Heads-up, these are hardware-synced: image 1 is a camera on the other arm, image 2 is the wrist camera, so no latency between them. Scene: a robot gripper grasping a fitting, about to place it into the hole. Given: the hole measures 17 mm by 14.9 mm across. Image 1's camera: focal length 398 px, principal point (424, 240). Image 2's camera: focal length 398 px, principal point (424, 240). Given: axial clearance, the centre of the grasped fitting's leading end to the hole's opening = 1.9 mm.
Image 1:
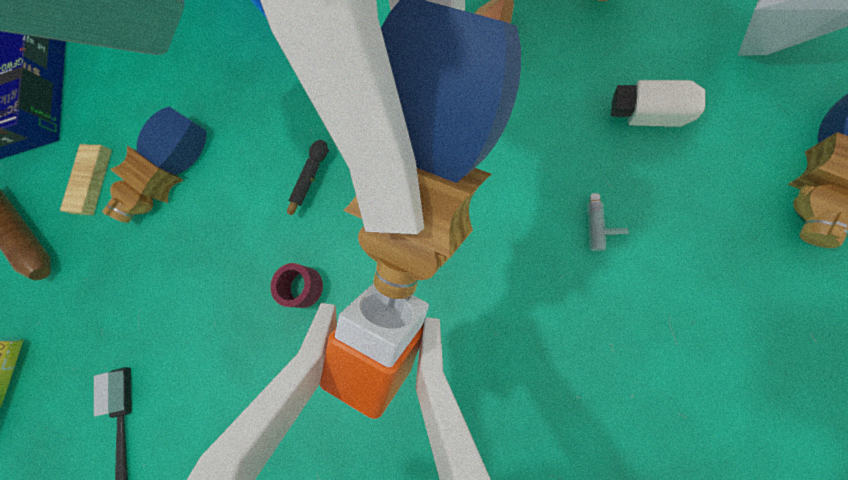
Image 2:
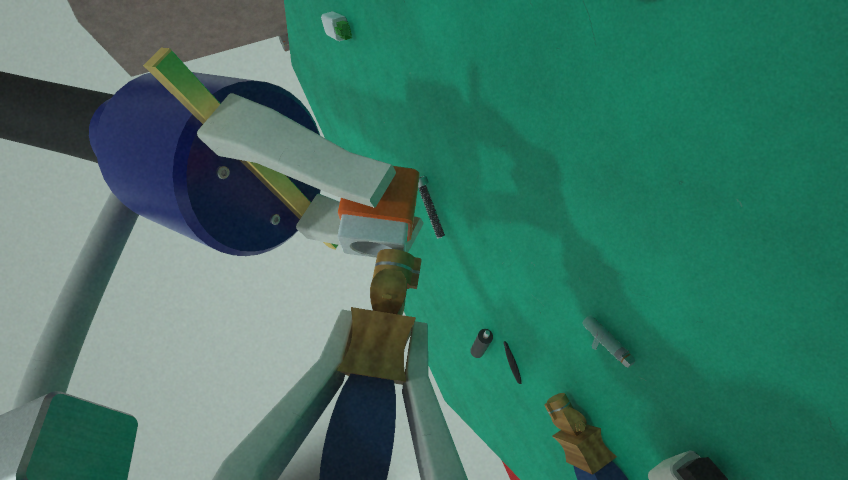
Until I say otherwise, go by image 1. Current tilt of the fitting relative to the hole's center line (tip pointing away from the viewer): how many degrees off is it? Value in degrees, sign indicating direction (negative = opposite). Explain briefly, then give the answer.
If it were straight, the fitting would be seen about 54° from end-on
It's seen about 53° from end-on
Its rear end leans 54 - 53 = 1° toward the viewer, so its tip points away from the viewer
=> +1
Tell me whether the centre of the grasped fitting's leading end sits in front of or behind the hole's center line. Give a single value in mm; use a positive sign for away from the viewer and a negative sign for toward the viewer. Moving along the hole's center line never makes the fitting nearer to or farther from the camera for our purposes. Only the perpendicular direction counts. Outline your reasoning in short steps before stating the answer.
Image 1: tip at (394, 285), hole at (387, 308)
Image 2: tip at (396, 255), hole at (372, 249)
Let g be the gap along the axis, d the offset away from image 1's camera, and s the offset to the right in image 1
s ≈ 0.2 mm
In image 1 it looks 7.2 mm out along the axis: 0.77 g + 0.63 d = 7.2
In image 2 it looks 8.4 mm across the axis (right is positive): 0.91 d + 0.41 s = 8.4
Solving: g = 1.9 mm, d = 9.1 mm
=> +9.1
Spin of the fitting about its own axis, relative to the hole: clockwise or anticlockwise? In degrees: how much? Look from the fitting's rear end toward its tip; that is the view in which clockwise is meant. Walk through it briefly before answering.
Across its tip, its midline runs from (377, 277) to (412, 294)
Matched to the hole, that would run from (377, 277) to (412, 294)
So it's rolled about 0°
=> 0°
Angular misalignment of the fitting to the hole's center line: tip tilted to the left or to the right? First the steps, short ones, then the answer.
Tip at (394, 285)
50 mm back along its center line: (434, 122)
If it were straight, that would be at (441, 123)
The difference has a component of 6.7 px to the left
At about 4.15 px/mm, that's 6.7 / 4.15 = 1.6 mm
Its rear end leans asin(1.6 / 50) = 2° that way, so its tip points to the right
=> Right
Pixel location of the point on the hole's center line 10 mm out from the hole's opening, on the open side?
(395, 280)
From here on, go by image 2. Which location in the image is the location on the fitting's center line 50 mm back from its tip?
(367, 413)
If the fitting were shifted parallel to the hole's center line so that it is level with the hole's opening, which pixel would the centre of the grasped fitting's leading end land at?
(397, 250)
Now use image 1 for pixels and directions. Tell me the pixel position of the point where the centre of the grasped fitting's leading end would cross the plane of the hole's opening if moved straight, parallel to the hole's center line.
(393, 290)
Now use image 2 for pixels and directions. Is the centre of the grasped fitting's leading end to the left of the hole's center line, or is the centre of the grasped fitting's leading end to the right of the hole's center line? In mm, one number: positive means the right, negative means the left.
+8.5
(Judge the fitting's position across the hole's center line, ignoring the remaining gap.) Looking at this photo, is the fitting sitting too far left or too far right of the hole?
It's sitting too far right.
